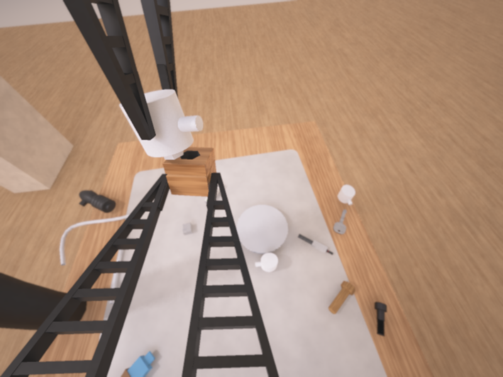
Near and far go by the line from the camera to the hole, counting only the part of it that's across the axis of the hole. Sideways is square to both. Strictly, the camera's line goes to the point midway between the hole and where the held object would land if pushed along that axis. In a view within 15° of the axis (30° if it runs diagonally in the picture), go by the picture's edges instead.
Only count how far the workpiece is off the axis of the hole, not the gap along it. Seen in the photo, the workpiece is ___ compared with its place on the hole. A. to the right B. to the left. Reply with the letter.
B
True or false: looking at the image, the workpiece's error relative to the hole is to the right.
False
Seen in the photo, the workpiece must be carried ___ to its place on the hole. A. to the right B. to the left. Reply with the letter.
A
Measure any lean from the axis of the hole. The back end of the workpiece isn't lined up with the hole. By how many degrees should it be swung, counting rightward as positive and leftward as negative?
+11°
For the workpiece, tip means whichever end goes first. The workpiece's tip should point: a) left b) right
a
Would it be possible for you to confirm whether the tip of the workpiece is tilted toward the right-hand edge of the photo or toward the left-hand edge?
It is tilted toward the right-hand edge.
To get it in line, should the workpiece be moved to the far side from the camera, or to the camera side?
To the far side from the camera, 3.3 mm.
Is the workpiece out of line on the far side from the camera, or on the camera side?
On the camera side, 3.3 mm.
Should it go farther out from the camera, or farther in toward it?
Farther out from the camera, 3.3 mm.
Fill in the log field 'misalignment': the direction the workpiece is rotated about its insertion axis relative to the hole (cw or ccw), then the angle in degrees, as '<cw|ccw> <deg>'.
cw 10
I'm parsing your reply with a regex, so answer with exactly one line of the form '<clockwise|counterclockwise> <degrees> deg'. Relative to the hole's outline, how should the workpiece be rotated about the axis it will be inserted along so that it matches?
counterclockwise 10 deg
